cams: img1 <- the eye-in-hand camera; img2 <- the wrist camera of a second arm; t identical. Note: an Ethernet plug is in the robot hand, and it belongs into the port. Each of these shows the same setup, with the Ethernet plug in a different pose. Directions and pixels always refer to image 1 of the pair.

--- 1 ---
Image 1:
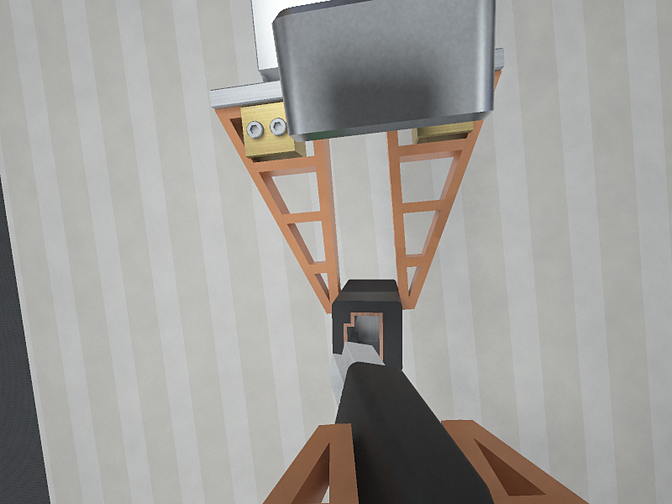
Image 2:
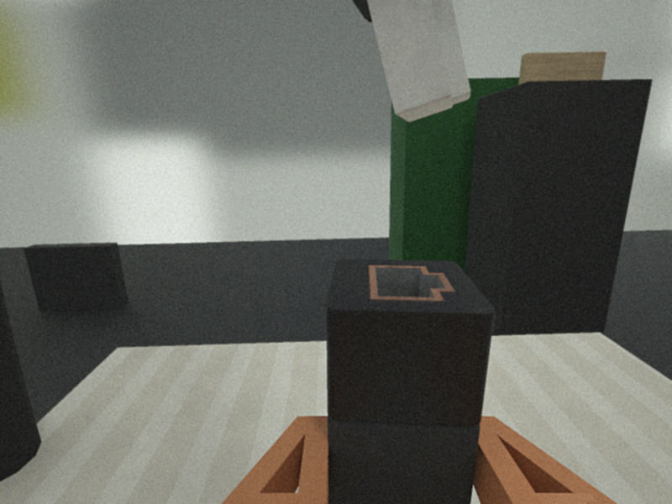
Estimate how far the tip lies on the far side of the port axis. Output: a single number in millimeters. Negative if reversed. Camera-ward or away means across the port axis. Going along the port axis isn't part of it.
0.6

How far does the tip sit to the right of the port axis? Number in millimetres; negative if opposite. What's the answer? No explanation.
-2.2

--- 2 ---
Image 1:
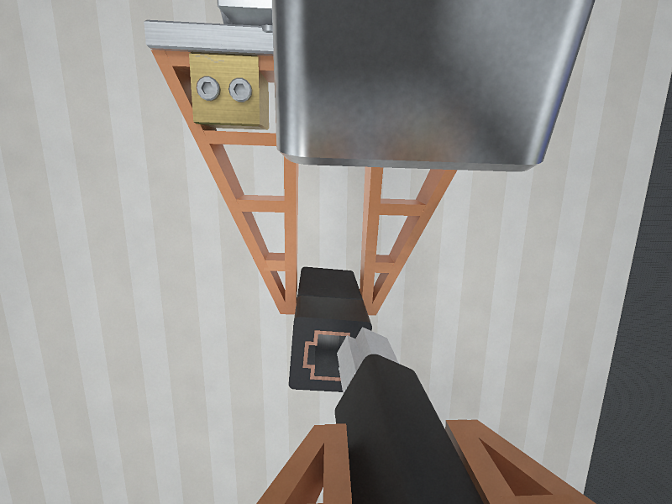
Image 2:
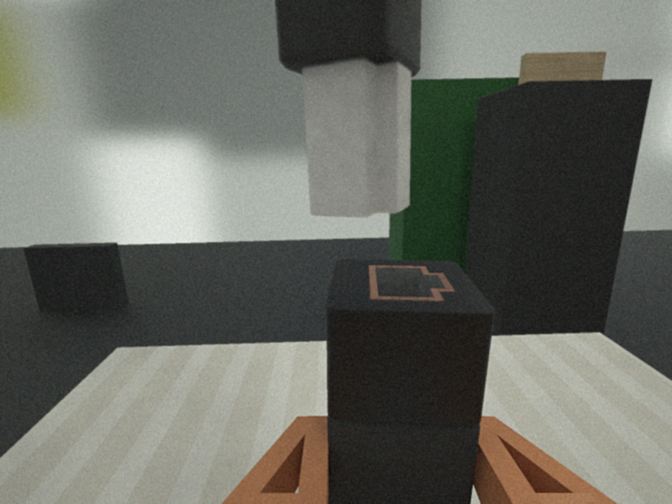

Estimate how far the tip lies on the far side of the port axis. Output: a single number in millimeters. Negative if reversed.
-6.3

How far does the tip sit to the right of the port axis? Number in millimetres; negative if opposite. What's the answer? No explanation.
8.2

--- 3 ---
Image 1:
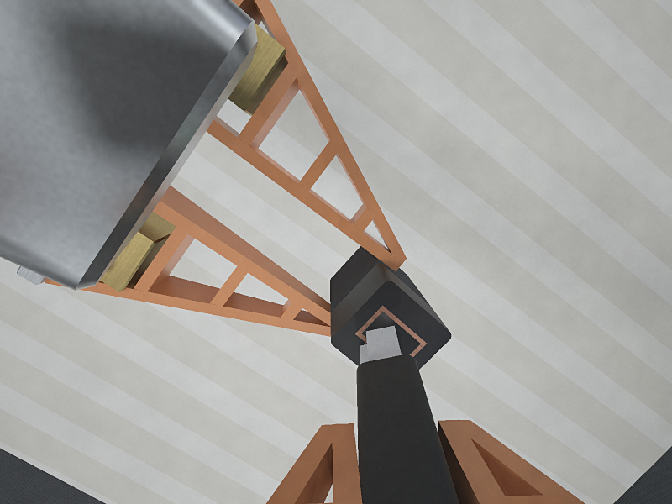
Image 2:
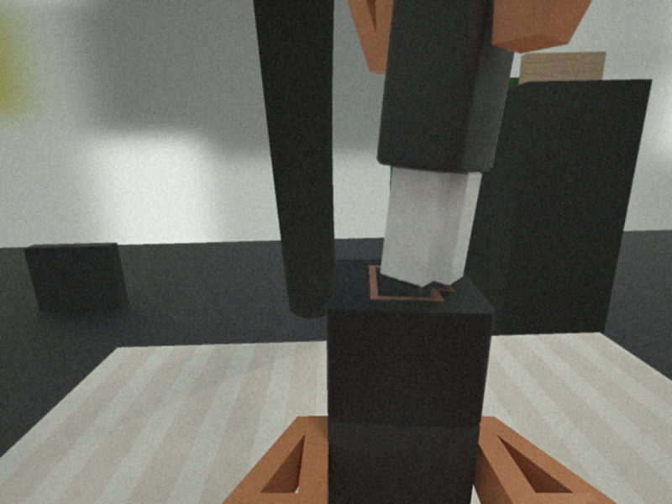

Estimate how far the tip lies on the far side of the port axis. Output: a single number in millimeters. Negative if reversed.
1.5

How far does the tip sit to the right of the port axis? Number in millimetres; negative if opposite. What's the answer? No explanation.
-2.2
